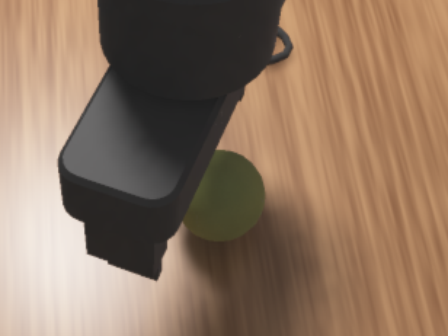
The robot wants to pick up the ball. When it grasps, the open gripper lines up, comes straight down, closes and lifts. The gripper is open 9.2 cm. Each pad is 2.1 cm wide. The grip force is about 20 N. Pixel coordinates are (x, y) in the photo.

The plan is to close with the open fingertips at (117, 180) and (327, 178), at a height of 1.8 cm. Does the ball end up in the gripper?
Yes
